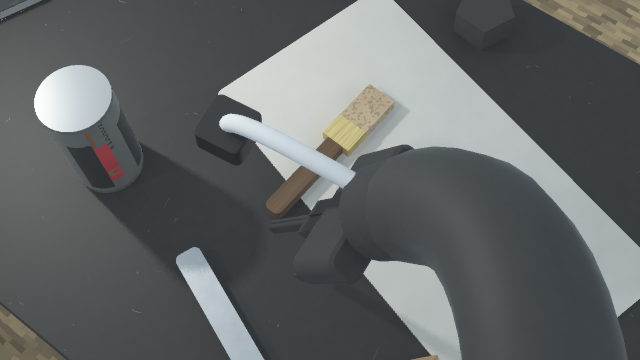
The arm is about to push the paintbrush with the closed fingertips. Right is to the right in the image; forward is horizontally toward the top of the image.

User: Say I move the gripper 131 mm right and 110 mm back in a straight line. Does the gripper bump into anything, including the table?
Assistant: No
